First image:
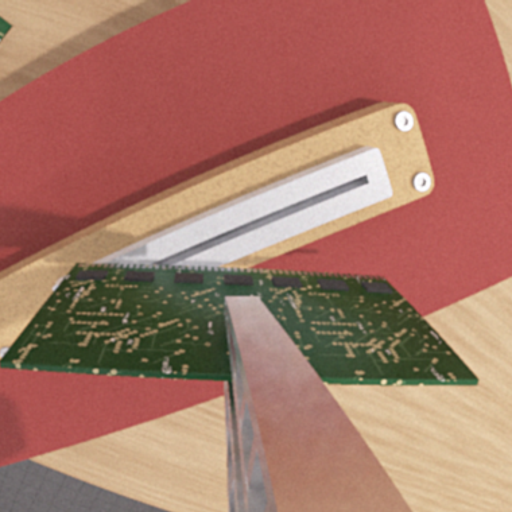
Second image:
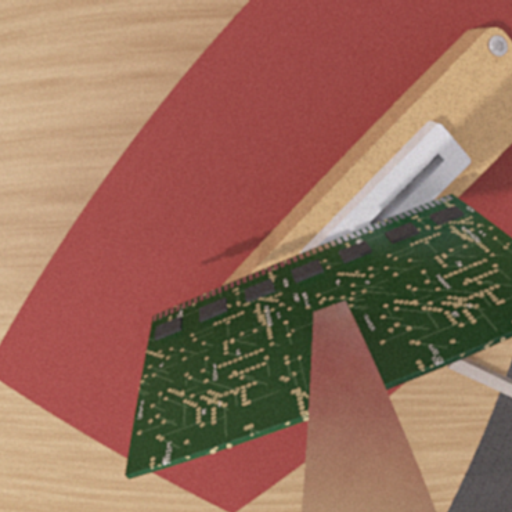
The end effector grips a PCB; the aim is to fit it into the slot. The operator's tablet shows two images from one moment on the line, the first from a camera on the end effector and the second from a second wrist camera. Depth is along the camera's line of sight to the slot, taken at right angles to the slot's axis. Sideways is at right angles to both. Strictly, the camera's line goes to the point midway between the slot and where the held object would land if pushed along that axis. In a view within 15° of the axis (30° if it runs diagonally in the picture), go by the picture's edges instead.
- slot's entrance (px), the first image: (220, 239)
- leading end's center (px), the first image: (233, 269)
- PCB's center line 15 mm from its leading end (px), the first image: (236, 286)
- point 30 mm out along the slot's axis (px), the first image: (229, 274)
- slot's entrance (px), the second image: (325, 273)
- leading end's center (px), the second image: (302, 254)
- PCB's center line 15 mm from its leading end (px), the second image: (311, 277)
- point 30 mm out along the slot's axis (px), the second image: (343, 323)
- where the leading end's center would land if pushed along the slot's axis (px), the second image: (301, 252)
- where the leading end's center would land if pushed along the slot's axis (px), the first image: (232, 267)

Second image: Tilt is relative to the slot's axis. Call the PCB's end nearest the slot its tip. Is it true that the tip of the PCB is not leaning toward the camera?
No

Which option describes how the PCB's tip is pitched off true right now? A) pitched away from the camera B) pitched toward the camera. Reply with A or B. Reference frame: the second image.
B

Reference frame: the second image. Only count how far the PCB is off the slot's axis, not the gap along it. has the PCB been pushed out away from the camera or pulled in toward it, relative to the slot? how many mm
pulled in toward the camera, 9.1 mm

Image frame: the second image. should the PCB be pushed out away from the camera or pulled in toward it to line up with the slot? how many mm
pushed out away from the camera, 9.1 mm

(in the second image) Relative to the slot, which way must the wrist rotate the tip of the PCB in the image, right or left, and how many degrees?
Right, 2.1 degrees

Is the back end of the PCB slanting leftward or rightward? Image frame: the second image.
It slants rightward.

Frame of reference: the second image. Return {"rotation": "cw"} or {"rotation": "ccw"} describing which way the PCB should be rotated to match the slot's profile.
{"rotation": "ccw"}
